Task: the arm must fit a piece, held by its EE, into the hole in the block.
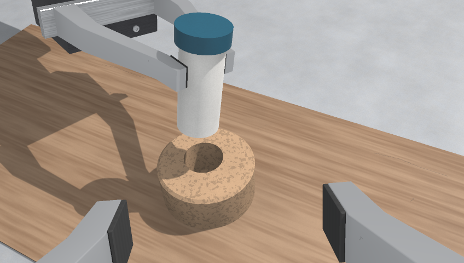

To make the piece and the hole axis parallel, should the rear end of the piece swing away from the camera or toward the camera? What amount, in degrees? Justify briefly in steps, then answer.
Tip at (197, 125)
50 mm back along its center line: (202, 55)
If it were straight, that would be at (189, 62)
The difference has a component of 6.0 px away from the camera
At about 1.07 px/mm, that's 6.0 / 1.07 = 5.6 mm
Its rear end leans asin(5.6 / 50) = 6° that way, so its tip points toward the camera
Answer: toward, 6°
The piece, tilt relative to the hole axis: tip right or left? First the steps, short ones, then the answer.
Tip at (197, 125)
50 mm back along its center line: (202, 55)
If it were straight, that would be at (189, 62)
The difference has a component of 13.7 px right
At about 1.8 px/mm, that's 13.7 / 1.8 = 7.6 mm
Its rear end leans asin(7.6 / 50) = 9° that way, so its tip points left
Answer: left
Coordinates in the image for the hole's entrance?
(203, 157)
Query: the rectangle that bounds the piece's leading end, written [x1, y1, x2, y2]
[179, 114, 216, 137]
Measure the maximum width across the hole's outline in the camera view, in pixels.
40 px
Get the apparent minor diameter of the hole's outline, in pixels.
30 px
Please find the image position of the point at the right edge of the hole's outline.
(223, 154)
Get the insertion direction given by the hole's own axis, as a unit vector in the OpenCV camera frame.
[0.04, 0.69, 0.72]
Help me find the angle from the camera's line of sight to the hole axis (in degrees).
41°
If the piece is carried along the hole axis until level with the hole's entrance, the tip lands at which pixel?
(202, 157)
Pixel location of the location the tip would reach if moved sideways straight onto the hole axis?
(199, 125)
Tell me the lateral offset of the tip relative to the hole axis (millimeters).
0.9 mm
